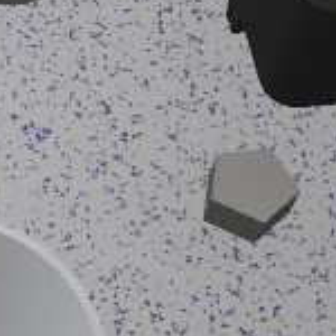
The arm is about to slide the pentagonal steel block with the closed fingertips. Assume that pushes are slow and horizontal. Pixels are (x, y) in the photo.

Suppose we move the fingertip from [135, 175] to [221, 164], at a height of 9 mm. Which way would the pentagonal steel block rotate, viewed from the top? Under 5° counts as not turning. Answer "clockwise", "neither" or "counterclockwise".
clockwise
